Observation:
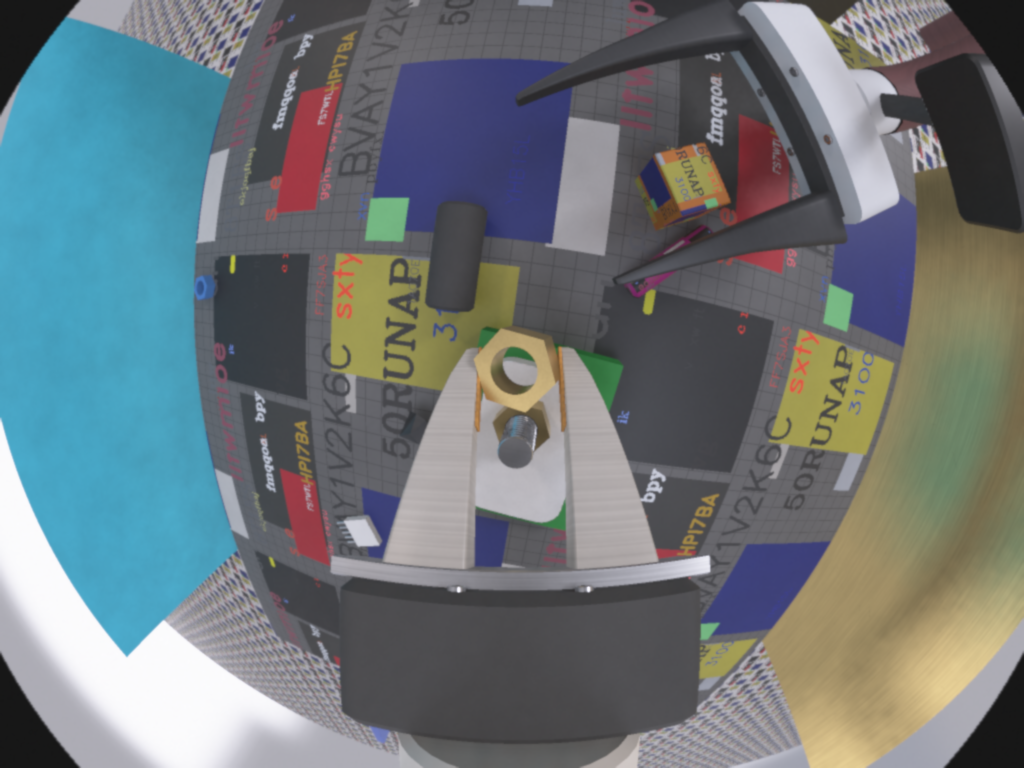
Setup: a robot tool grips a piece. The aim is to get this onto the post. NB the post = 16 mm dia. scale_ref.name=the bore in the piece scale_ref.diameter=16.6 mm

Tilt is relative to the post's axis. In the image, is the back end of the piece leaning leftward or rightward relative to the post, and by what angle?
Leftward, 10°
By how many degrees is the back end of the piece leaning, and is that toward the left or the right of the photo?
10°, toward the left.
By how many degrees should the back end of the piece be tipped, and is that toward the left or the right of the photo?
10°, toward the right.
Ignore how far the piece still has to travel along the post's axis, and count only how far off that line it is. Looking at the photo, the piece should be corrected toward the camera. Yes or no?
No
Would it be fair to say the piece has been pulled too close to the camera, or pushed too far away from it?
pulled
